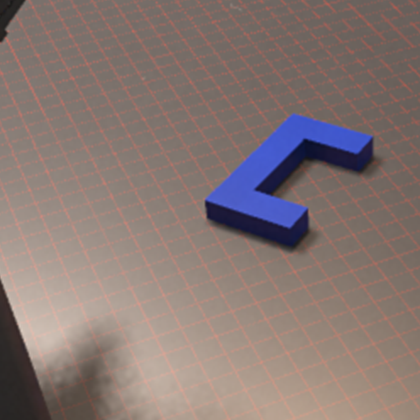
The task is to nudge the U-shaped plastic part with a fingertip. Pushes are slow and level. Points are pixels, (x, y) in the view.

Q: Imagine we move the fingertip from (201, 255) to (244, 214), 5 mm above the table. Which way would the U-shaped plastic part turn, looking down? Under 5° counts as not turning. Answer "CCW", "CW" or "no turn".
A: no turn
